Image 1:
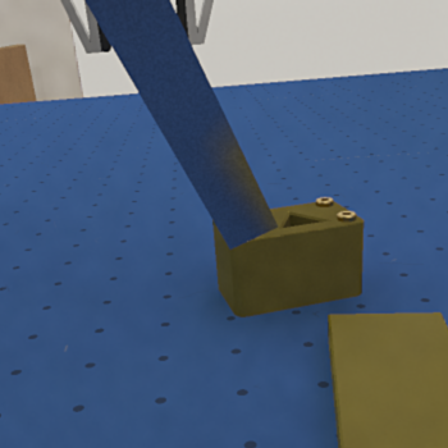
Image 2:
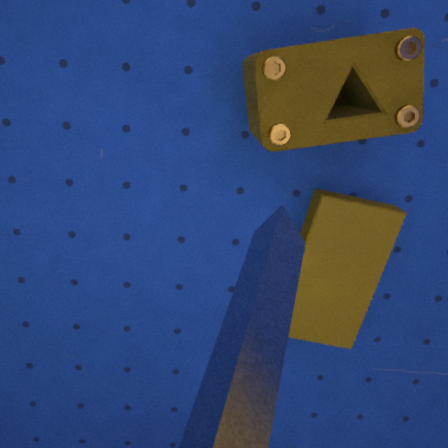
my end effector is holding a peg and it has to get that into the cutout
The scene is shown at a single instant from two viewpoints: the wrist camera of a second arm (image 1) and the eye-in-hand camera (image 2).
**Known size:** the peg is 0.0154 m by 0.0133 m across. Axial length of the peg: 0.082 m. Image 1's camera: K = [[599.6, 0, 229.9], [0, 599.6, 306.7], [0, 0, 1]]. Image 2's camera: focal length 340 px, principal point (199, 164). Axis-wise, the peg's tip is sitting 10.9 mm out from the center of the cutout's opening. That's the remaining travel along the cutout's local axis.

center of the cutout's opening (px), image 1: (299, 219)
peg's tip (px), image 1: (250, 229)
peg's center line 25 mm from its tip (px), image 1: (216, 164)
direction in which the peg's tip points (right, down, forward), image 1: [0.38, 0.59, 0.71]
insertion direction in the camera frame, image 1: [0.07, 0.89, 0.44]
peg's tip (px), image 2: (280, 226)
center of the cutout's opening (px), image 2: (354, 100)
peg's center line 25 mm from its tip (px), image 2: (260, 298)
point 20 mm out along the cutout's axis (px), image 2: (390, 106)
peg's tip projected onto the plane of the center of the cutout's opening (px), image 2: (272, 212)
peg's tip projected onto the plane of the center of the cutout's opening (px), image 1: (252, 263)
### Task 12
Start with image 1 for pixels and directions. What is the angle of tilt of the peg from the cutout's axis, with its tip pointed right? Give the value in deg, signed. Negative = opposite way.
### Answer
+17
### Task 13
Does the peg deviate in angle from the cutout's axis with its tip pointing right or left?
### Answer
right
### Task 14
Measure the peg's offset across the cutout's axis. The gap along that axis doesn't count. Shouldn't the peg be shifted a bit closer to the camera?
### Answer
No
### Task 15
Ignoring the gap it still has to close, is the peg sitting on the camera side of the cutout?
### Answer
Yes
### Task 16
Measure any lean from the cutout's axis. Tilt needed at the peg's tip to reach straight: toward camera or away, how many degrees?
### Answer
Toward, 25°
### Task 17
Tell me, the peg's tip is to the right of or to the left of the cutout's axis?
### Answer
left
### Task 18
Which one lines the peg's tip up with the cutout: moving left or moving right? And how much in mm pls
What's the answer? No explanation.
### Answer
15.8 mm right
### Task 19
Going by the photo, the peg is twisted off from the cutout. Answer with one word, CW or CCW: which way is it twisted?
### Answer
CW
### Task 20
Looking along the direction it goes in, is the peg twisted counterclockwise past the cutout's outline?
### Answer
No.
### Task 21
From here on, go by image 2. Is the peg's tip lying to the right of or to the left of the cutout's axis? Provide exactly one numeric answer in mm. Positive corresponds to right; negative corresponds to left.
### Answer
-22.5
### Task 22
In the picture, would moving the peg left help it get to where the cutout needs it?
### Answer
No
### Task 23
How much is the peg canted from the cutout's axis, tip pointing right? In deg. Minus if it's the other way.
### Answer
+21
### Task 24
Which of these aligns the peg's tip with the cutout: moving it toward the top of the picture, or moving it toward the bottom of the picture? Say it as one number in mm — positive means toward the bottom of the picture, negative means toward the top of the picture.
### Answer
-35.9
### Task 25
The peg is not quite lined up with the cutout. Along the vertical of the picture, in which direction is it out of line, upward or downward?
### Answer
Downward
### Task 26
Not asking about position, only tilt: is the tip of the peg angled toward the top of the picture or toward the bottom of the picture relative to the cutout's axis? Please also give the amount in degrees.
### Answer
20° up
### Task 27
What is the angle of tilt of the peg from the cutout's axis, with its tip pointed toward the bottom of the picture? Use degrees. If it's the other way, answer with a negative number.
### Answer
-20
